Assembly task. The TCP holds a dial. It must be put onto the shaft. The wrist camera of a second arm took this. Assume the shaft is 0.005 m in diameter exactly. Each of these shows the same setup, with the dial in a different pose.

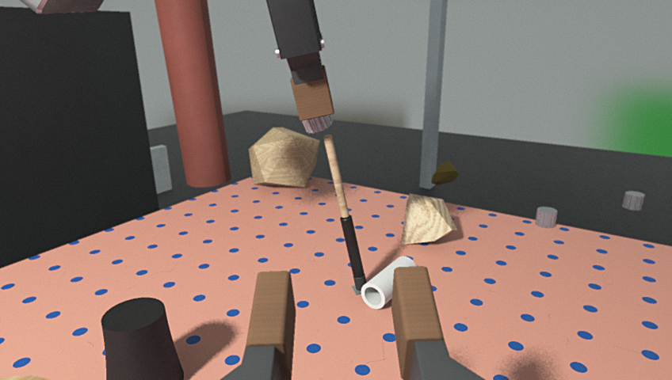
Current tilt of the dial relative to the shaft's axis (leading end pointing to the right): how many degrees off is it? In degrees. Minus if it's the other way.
9
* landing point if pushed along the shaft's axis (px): [322, 136]

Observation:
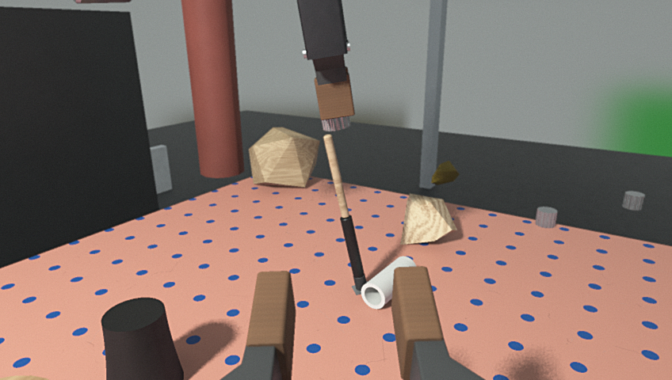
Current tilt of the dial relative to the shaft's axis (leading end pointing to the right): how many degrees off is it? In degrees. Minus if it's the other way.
-2
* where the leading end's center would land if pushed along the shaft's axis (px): [338, 131]
